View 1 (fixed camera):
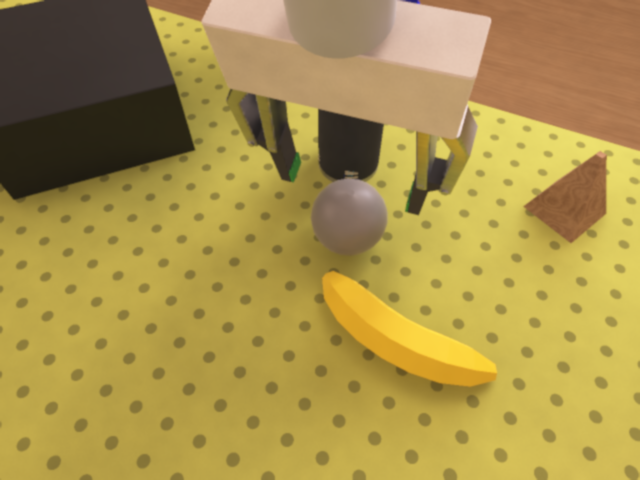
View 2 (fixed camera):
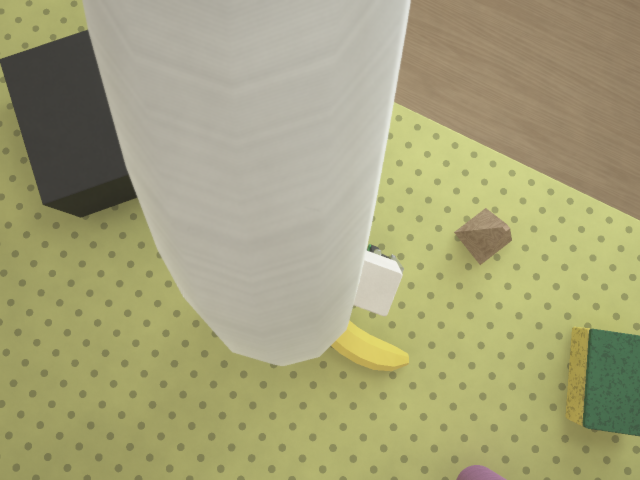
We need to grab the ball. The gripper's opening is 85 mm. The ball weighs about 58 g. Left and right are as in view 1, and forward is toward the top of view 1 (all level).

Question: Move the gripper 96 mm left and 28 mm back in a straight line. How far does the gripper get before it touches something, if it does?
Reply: About 18 mm
